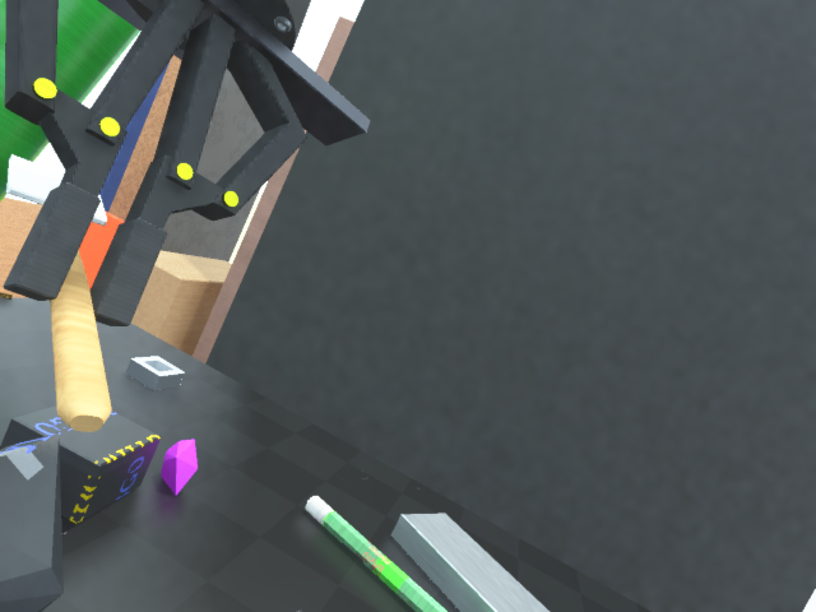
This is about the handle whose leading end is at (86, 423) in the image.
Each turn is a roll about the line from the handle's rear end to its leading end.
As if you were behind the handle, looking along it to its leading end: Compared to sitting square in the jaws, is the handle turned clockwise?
Yes
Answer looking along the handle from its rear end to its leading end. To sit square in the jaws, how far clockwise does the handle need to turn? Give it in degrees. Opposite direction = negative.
-8
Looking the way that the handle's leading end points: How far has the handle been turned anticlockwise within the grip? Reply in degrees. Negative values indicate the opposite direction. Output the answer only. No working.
-8
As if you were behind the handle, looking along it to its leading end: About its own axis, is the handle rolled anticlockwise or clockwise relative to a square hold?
Clockwise
